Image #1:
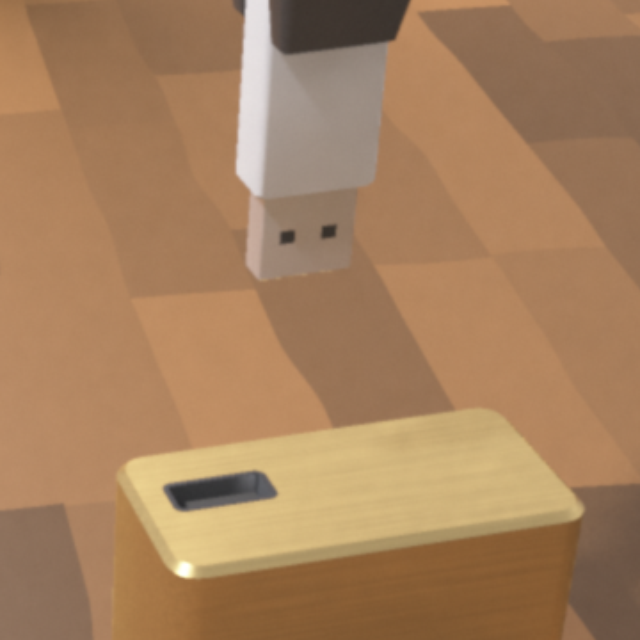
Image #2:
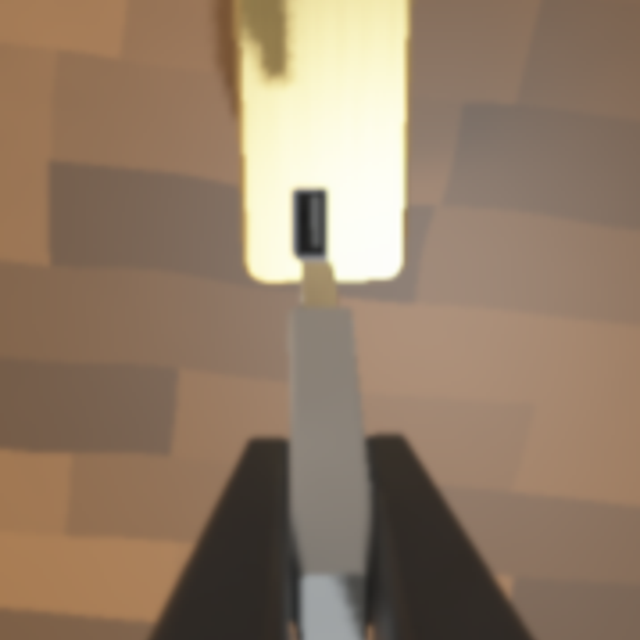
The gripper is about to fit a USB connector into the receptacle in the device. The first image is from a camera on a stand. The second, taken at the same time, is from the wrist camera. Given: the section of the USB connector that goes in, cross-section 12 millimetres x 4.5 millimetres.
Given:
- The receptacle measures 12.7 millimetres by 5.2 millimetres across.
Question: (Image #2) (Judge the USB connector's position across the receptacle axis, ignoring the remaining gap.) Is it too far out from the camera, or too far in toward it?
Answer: Too far in toward the camera, 8.3 mm.
